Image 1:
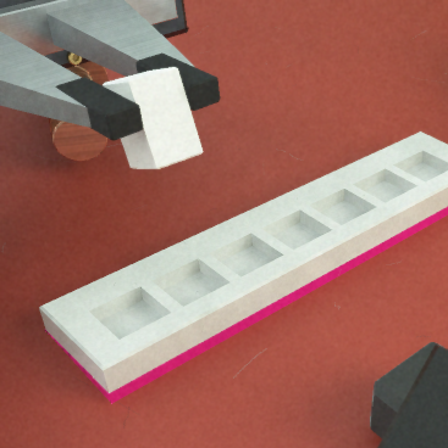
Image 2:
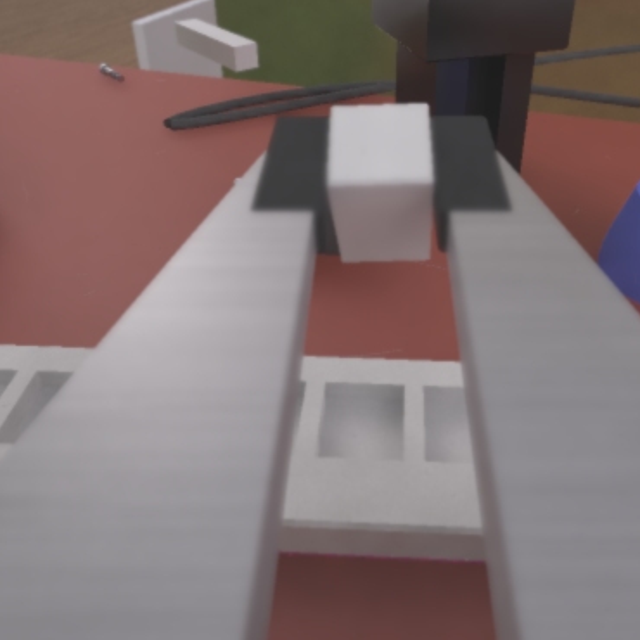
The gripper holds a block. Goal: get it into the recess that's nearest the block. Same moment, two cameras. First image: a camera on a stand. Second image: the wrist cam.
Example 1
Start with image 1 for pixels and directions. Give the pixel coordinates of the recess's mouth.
[191, 281]

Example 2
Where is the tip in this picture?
[167, 161]

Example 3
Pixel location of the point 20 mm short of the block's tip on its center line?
[143, 87]

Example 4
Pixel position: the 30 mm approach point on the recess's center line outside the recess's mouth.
[177, 200]

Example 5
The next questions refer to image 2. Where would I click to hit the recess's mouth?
[362, 418]

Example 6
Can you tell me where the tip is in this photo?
[385, 224]

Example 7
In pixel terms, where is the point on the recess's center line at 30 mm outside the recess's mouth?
[360, 314]

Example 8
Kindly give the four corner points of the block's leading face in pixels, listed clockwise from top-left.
[347, 193], [422, 191], [426, 258], [345, 260]

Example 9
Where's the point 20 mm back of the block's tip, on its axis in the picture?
[380, 154]

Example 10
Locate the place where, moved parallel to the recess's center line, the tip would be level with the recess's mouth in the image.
[382, 397]

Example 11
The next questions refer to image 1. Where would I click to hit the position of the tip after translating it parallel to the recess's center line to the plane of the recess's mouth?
[189, 294]

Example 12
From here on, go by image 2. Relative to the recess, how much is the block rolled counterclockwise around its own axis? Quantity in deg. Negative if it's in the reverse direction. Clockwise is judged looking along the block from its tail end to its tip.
2.3

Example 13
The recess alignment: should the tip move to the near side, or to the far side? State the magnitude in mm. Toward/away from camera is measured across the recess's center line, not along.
Near side, 5.0 mm

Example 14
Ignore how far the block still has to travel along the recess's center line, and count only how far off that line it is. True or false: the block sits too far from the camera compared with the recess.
True

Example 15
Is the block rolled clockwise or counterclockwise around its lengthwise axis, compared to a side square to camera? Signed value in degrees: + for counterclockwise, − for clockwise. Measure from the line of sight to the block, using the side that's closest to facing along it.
-2.9

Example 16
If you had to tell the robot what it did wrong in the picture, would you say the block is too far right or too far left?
I'd say it's too far right.

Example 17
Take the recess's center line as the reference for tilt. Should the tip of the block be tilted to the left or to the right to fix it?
The tip should be tilted to the left.

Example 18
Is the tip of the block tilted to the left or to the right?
The tip is tilted to the right.

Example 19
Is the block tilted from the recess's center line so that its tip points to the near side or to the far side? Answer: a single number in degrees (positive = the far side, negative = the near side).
21.4

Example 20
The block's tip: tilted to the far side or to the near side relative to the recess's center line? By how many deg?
Far side, 21.4 degrees
